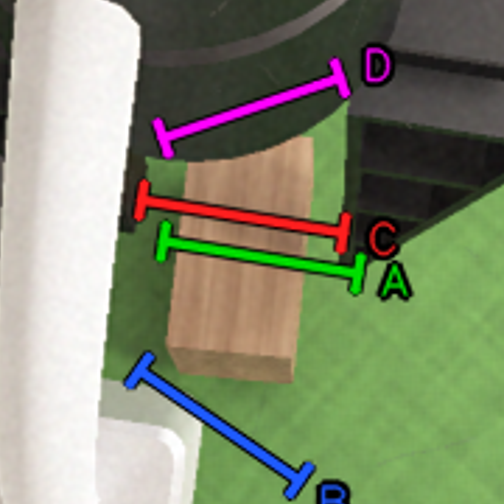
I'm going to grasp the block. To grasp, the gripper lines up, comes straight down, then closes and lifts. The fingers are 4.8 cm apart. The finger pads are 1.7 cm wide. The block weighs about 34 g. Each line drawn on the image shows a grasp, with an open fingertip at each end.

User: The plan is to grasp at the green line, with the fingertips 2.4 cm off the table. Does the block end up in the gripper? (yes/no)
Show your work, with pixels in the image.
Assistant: Open fingertips: [163, 241] and [358, 273]
Way in: clear.
The fingers overlap it by 1.1 cm from their tips.
Width at the pads: 2.8 cm
Once gripped, the pads press on it head-on.
Weight: about 34 g
Center of mass: [244, 259], 0.1 cm horizontally from the middle of where it's gripped
The pads can hold that.
Answer: yes
